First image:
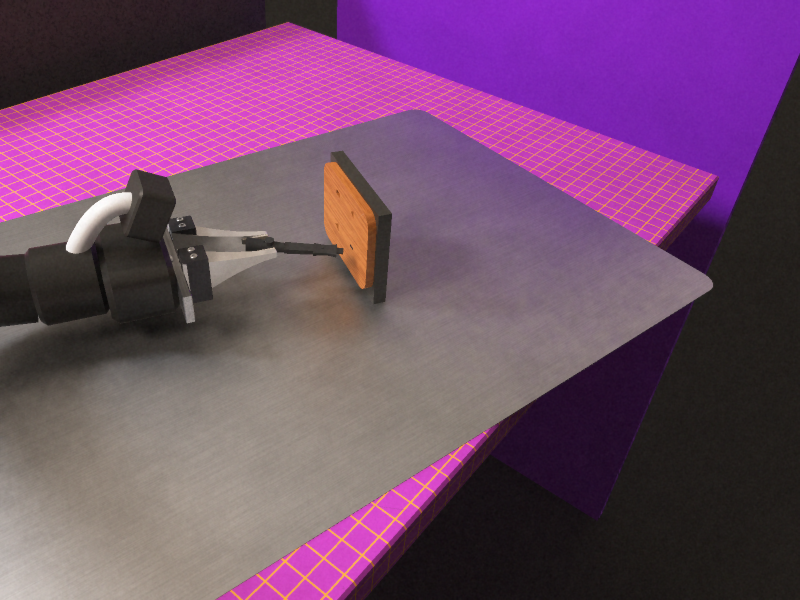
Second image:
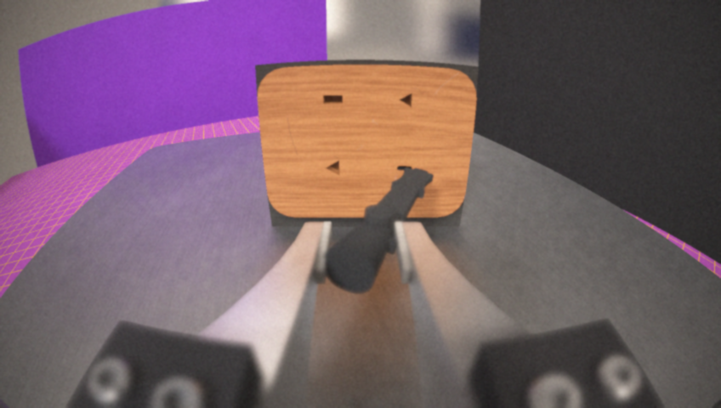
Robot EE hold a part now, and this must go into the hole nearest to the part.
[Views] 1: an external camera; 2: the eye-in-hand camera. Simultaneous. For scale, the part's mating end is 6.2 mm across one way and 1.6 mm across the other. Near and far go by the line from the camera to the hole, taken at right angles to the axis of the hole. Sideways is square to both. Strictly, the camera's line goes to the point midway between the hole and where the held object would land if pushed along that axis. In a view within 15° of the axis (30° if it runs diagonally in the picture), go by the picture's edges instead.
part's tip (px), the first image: (343, 251)
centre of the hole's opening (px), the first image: (351, 247)
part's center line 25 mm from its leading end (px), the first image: (309, 249)
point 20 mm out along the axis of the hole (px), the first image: (326, 251)
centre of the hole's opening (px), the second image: (404, 168)
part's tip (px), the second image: (421, 171)
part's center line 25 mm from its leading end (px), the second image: (405, 193)
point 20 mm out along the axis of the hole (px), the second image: (411, 186)
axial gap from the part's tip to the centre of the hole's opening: 8.6 mm
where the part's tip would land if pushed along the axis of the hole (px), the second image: (417, 164)
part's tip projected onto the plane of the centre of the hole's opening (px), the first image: (354, 249)

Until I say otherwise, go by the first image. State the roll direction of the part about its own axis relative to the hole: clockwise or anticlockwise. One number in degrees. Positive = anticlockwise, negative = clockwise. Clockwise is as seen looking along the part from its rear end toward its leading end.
-6

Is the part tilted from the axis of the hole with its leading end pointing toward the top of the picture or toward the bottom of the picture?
down

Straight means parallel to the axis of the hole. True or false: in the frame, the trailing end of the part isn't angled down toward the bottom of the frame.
True

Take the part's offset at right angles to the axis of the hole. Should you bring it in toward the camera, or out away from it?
Out away from it

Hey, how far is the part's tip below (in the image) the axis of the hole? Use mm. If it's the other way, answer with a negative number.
1.9

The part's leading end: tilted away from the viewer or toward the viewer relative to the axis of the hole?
toward

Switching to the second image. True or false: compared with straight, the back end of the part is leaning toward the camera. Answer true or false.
true

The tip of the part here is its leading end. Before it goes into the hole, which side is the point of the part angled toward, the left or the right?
It's angled toward the right.
